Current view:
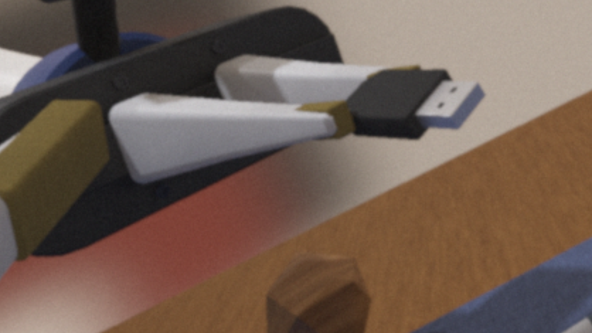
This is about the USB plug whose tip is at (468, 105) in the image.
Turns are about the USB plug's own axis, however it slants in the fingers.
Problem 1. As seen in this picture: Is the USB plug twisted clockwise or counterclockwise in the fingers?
counterclockwise
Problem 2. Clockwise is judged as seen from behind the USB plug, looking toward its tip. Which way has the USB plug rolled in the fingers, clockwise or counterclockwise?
clockwise
